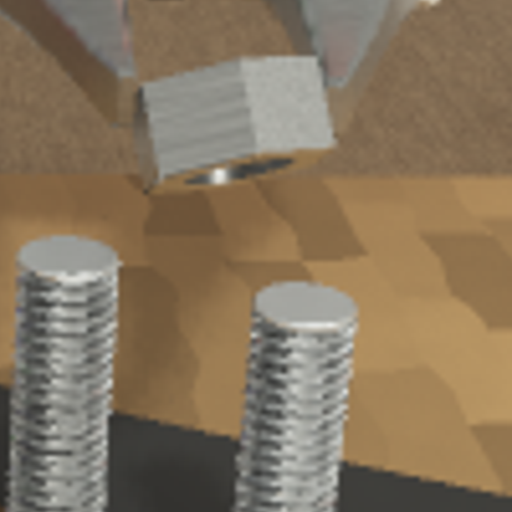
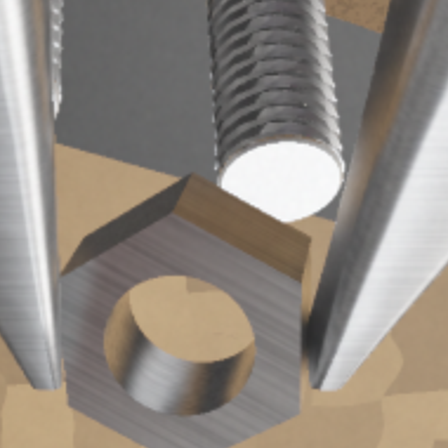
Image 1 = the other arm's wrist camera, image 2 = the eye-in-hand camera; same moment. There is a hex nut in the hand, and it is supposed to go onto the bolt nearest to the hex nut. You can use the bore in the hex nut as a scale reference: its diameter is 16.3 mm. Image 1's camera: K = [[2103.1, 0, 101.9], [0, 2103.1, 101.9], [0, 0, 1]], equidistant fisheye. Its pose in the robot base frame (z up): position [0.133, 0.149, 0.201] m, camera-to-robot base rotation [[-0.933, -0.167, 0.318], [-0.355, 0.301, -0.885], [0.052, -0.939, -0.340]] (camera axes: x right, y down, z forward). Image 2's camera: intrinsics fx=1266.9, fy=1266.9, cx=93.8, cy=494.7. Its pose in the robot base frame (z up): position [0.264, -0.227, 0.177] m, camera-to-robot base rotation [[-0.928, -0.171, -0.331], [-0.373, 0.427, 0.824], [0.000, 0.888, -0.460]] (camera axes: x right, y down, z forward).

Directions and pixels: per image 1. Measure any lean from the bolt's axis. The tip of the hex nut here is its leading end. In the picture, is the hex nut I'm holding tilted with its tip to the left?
No
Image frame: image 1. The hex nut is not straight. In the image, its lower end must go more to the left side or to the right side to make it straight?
left
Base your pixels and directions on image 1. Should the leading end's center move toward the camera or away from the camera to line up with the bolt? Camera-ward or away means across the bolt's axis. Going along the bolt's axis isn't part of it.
toward
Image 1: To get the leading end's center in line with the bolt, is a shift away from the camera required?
no
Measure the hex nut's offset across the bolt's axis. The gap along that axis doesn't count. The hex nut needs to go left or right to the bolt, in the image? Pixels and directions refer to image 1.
Right
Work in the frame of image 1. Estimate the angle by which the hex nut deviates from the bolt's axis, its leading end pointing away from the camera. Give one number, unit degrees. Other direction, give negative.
-28.8
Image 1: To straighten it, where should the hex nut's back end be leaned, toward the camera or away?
It should be leaned toward the camera.
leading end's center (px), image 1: (239, 172)
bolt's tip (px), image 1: (305, 303)
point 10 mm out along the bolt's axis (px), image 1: (311, 240)
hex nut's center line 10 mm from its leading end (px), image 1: (225, 104)
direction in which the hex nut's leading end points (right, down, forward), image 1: [0.19, 0.97, -0.17]
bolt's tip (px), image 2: (280, 184)
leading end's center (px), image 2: (198, 297)
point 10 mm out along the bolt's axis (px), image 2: (285, 248)
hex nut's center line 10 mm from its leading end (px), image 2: (184, 333)
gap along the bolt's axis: 19.1 mm
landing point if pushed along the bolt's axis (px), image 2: (192, 169)
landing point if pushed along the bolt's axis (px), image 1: (229, 292)
